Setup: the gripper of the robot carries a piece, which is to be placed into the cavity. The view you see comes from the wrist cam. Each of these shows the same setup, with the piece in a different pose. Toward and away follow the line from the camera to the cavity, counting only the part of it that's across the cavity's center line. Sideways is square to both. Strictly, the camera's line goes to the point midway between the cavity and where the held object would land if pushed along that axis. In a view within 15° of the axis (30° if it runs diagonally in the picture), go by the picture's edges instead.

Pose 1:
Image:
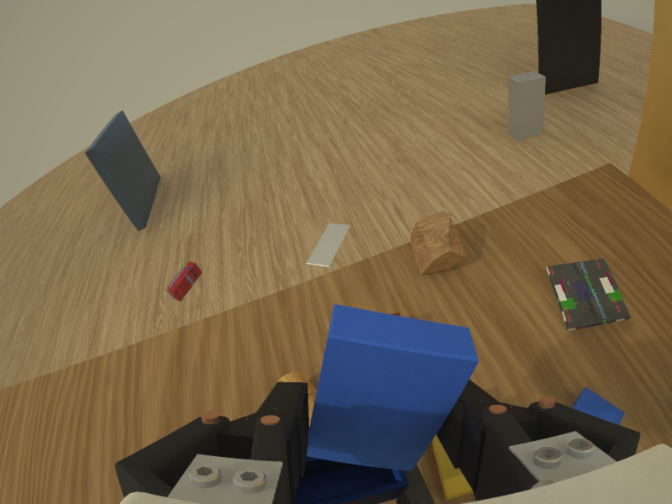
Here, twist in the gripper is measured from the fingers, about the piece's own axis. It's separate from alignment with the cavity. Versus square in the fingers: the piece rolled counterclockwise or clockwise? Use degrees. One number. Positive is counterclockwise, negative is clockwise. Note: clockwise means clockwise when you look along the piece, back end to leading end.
-6
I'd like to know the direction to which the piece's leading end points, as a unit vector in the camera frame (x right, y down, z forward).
[-0.16, 0.87, 0.46]

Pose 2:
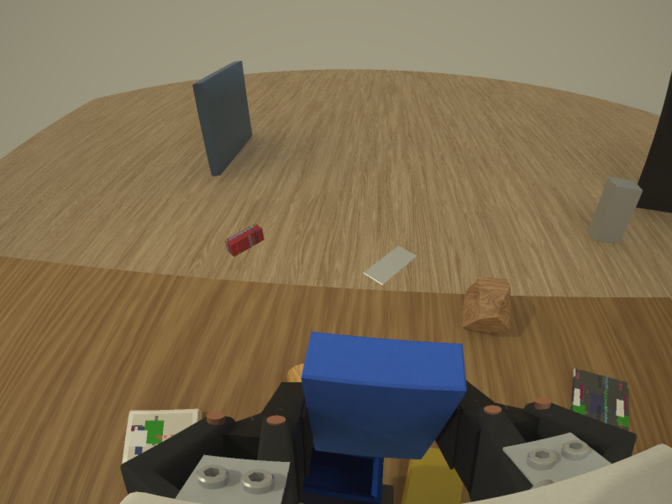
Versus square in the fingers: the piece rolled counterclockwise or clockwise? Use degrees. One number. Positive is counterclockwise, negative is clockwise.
-8
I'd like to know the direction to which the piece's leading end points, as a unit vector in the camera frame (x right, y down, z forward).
[0.01, 0.75, 0.66]

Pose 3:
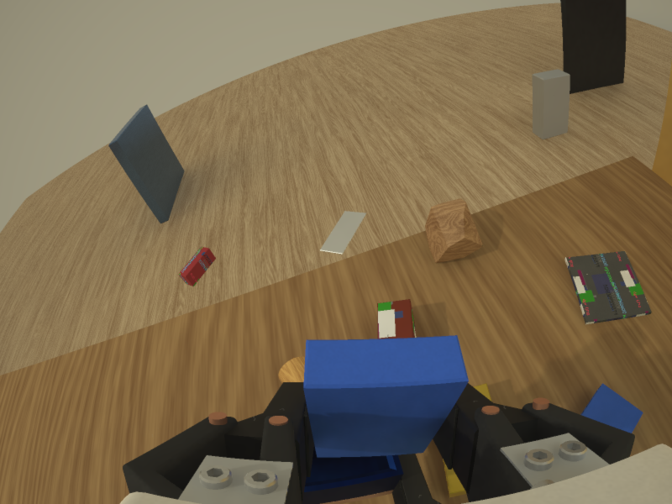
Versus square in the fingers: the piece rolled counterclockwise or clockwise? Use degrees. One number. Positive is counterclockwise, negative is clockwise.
0
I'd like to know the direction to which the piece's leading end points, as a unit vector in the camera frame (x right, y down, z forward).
[0.01, 0.75, 0.66]

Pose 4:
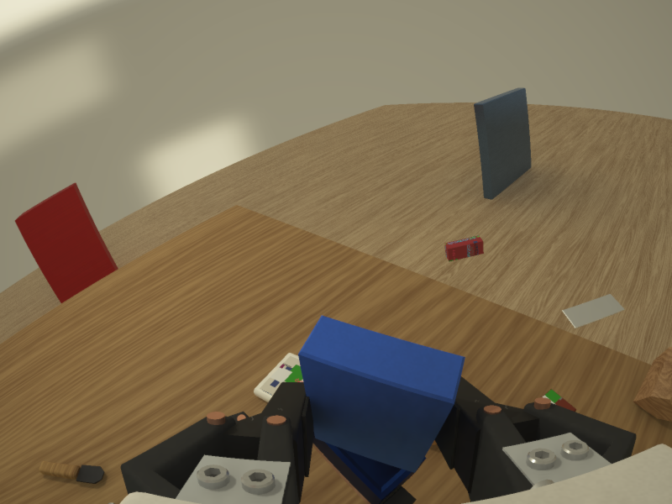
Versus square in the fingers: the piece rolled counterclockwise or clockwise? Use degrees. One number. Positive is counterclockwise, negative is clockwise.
-24
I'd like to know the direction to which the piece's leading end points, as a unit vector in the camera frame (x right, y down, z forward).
[0.03, 0.77, 0.63]

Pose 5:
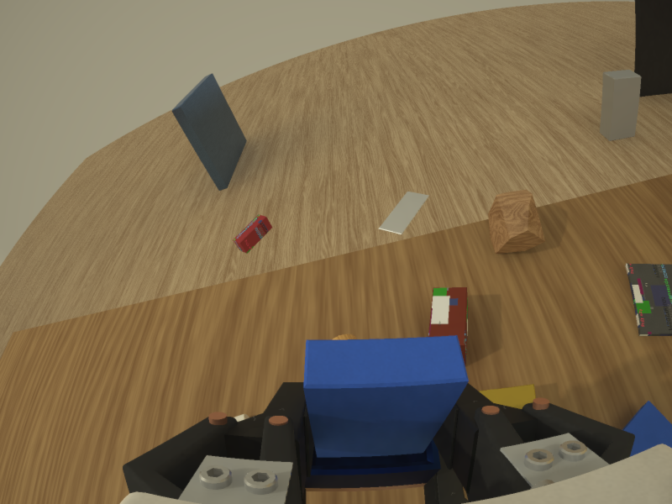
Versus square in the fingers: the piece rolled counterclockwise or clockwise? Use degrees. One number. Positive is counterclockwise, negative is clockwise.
0
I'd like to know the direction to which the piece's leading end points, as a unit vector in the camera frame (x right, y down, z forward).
[0.01, 0.75, 0.66]

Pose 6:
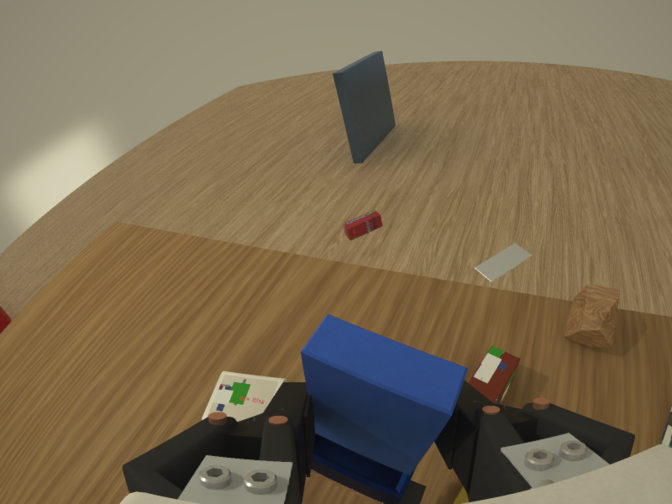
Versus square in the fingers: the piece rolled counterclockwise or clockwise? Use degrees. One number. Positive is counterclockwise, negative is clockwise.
-28
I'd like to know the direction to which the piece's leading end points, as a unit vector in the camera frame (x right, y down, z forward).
[0.01, 0.75, 0.66]

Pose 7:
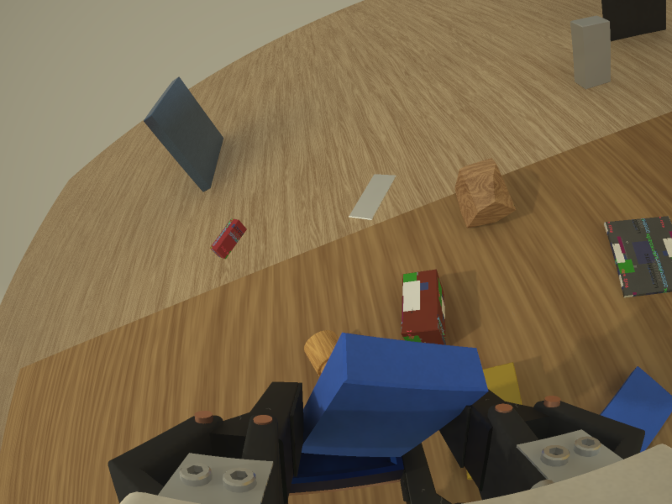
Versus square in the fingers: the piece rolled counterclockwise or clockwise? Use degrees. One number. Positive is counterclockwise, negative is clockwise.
0
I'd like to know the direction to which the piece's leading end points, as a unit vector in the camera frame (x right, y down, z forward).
[-0.26, 0.72, 0.64]
